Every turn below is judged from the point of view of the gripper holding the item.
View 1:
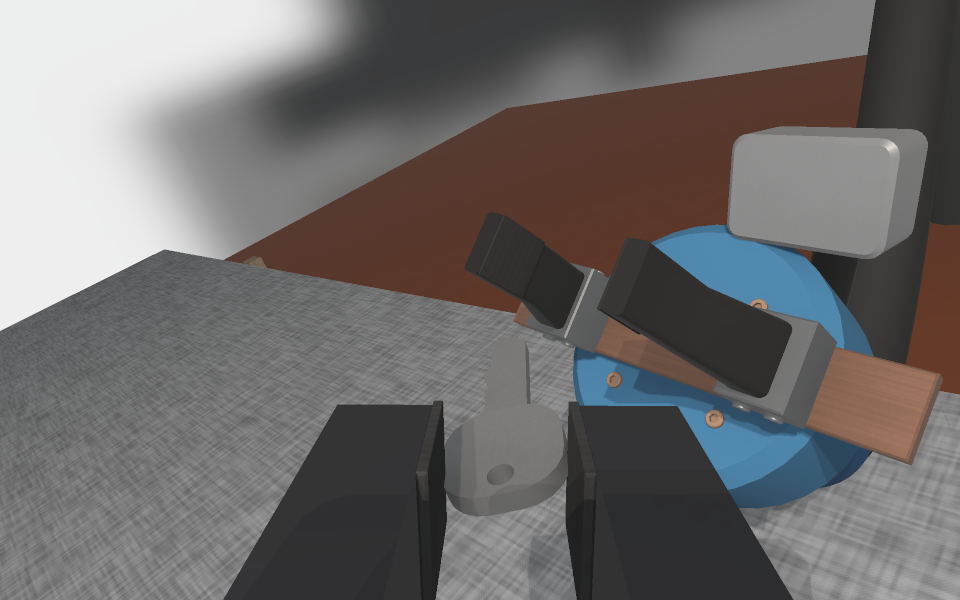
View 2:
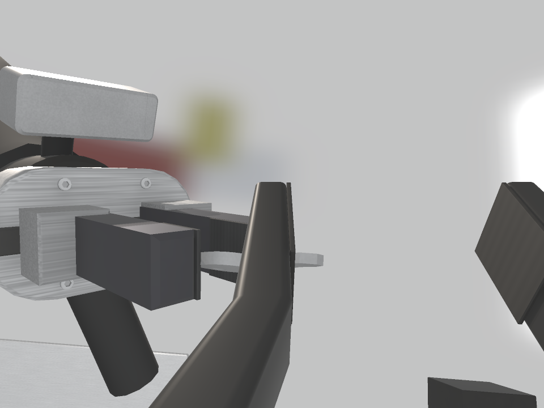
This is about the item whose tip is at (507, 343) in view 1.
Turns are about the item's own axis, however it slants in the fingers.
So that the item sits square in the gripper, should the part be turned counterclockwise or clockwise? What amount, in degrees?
17° clockwise
